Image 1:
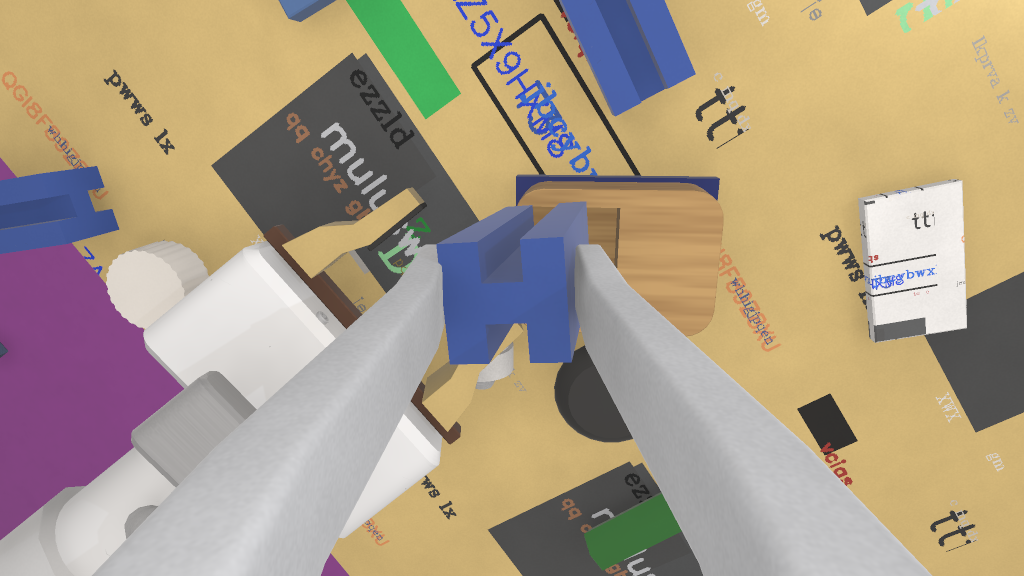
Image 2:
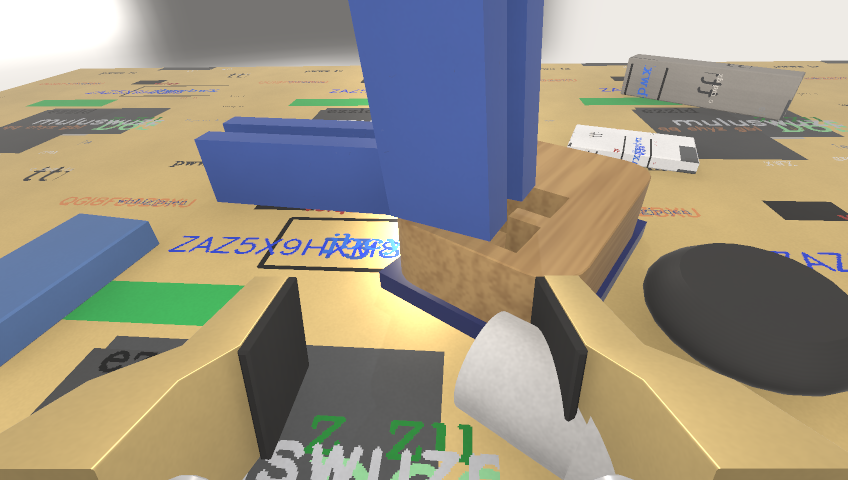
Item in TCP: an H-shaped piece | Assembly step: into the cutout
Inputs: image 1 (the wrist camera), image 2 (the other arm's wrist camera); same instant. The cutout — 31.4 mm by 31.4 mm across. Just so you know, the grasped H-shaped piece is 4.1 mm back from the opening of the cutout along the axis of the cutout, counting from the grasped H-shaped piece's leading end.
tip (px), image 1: (548,244)
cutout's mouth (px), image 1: (572,251)
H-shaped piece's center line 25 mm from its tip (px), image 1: (538,257)
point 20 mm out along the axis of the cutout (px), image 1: (571,266)
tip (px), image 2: (464,200)
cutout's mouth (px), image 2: (491,204)
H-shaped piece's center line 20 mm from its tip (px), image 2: (459,124)
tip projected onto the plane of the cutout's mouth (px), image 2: (463,213)
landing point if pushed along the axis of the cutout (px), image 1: (549,241)
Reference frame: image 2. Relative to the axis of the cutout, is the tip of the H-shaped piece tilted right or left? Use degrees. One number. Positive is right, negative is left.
+5
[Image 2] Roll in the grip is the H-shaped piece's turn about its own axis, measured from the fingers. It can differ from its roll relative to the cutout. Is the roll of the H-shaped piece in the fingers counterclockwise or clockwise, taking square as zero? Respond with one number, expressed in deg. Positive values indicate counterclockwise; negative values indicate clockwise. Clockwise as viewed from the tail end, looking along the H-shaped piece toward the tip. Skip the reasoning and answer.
+5
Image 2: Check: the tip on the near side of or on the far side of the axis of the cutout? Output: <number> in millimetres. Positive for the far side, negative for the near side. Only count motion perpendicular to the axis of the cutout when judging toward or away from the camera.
-5.4
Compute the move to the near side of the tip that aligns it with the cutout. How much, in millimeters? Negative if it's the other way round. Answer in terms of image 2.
-5.4
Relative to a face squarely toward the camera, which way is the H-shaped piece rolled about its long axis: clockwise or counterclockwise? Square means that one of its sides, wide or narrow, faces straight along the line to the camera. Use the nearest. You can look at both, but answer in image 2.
clockwise
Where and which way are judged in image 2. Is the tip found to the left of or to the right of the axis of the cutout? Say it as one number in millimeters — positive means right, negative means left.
-7.2
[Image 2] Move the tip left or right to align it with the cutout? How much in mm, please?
7.2 mm right
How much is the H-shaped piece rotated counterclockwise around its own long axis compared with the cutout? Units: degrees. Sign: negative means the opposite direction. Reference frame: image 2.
+5
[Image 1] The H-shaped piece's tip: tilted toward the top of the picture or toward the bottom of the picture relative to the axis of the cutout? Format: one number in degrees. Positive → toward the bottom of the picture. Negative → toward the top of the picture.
+4
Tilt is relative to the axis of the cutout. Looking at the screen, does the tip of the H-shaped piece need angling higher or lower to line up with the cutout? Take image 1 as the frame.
Higher
